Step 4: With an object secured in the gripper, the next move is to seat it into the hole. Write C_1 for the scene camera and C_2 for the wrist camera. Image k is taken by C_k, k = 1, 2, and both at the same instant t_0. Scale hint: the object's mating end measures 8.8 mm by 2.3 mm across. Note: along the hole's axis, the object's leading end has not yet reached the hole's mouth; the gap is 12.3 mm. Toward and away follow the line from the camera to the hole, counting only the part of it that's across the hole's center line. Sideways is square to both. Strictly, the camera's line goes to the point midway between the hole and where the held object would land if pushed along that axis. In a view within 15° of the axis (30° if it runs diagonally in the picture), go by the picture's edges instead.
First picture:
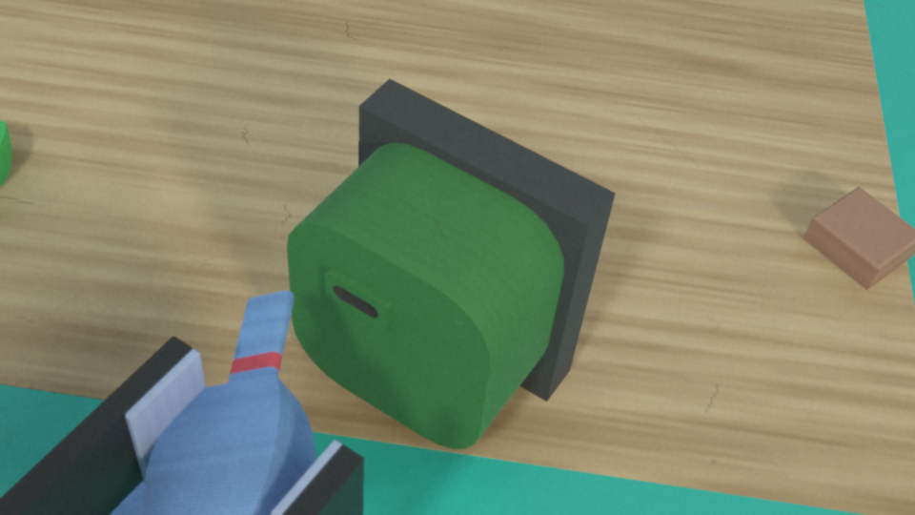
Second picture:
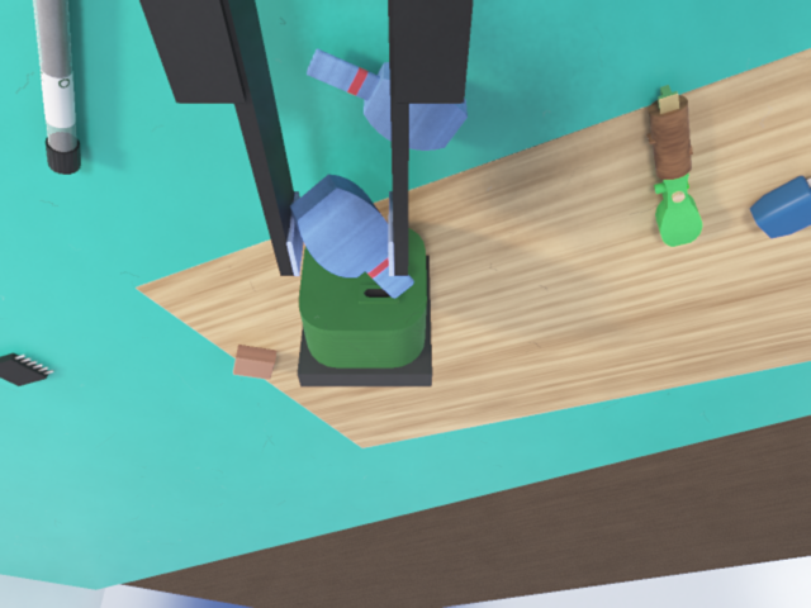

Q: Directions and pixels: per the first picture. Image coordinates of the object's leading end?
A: [271, 298]
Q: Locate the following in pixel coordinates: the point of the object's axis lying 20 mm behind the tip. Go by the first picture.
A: [248, 398]
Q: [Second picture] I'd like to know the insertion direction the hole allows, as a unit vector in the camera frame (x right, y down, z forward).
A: [0.00, 0.58, 0.82]
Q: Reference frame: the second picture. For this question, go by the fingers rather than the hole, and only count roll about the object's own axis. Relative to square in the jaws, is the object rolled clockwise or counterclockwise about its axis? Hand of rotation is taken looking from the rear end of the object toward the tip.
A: counterclockwise
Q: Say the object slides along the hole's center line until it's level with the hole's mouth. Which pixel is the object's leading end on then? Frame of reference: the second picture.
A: [403, 311]
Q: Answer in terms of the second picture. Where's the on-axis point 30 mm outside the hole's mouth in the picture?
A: [375, 234]
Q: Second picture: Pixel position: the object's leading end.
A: [403, 289]
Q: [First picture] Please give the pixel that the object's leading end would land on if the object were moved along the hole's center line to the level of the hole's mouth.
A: [316, 253]
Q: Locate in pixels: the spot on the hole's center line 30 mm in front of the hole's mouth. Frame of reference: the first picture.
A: [243, 420]
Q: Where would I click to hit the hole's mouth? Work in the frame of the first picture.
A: [355, 301]
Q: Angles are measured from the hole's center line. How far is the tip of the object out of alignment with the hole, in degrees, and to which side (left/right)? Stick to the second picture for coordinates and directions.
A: 30 degrees, right
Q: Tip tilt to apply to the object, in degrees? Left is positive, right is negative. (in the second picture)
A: +30°
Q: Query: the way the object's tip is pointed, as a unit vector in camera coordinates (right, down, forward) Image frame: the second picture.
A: [0.49, 0.49, 0.72]
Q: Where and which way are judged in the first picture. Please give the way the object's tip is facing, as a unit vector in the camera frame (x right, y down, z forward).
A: [0.07, -0.75, 0.65]
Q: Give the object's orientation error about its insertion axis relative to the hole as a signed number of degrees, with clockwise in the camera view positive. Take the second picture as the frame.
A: -26°
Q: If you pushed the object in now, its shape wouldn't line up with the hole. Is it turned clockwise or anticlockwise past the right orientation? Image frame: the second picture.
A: It's turned anticlockwise past it.
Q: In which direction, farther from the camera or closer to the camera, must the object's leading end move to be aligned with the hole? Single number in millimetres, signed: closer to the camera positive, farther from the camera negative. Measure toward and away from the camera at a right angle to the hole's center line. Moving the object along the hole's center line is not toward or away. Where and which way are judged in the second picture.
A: -7.7
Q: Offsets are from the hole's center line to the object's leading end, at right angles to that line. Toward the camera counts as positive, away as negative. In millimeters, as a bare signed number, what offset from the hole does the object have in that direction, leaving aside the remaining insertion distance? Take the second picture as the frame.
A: 7.7
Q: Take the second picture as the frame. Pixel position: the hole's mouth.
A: [378, 293]
